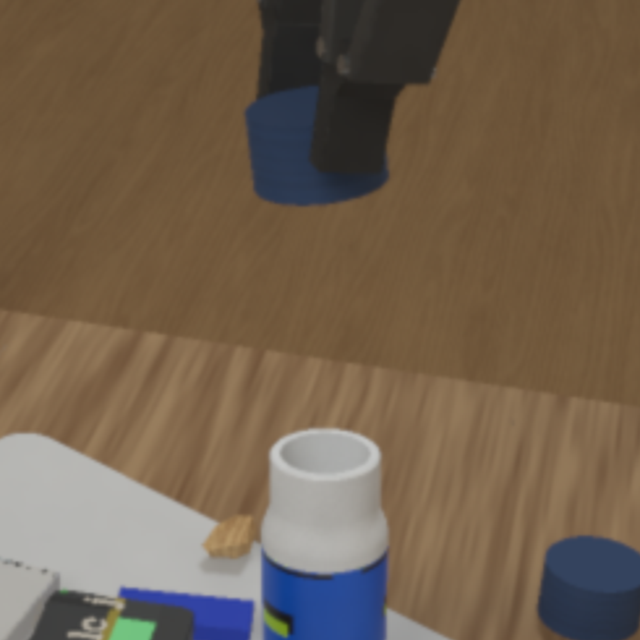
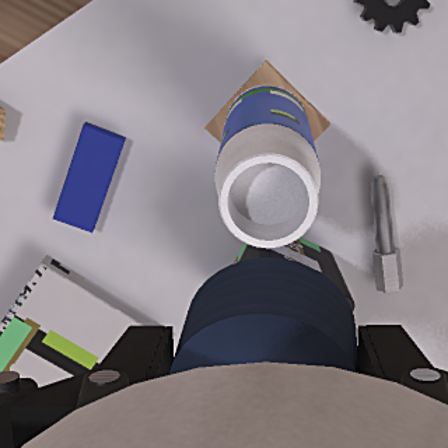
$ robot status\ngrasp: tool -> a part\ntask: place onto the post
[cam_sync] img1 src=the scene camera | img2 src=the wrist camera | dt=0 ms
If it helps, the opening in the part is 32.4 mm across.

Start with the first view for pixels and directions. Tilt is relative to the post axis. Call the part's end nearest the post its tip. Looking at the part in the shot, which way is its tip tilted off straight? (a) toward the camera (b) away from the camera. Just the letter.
a

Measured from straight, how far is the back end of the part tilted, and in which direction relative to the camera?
2°, away from the camera

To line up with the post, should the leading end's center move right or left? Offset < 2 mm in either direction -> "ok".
ok

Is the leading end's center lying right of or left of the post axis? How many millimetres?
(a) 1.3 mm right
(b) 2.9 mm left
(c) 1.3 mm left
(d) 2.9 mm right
c
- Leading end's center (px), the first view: [321, 183]
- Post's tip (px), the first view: [325, 453]
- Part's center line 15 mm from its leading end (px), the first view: [315, 127]
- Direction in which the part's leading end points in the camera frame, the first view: [0.09, 0.88, 0.46]
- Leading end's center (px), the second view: [270, 331]
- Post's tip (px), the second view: [268, 202]
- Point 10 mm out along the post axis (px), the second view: [268, 213]
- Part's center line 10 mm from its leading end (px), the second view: [267, 360]
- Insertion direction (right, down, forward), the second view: [-0.03, -0.41, 0.91]
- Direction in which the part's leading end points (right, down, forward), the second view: [0.05, -0.48, 0.87]
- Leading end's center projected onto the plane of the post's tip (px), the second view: [268, 206]
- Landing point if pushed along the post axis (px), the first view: [320, 453]
